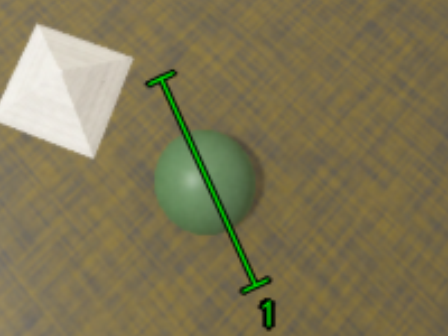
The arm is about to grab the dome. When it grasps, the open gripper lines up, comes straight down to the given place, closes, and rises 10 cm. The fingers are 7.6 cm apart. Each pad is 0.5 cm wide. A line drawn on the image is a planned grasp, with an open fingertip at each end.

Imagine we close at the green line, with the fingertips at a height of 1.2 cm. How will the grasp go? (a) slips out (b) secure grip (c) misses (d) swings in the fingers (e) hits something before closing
a
